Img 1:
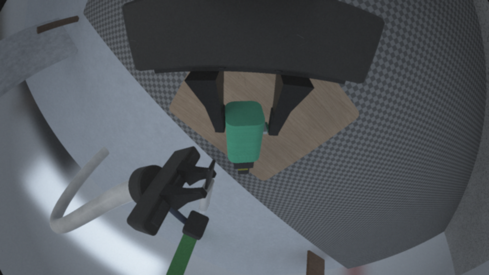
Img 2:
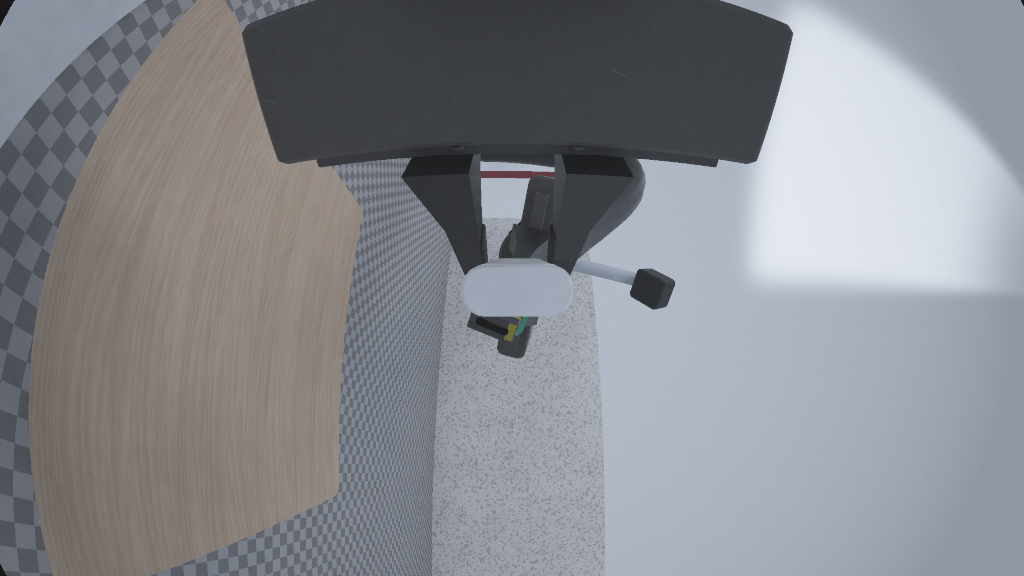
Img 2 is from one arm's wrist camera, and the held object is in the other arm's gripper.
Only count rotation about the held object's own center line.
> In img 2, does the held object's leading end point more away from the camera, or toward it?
Toward

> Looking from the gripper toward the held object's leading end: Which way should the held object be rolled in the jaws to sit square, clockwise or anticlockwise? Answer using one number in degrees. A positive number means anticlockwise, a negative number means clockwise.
-8
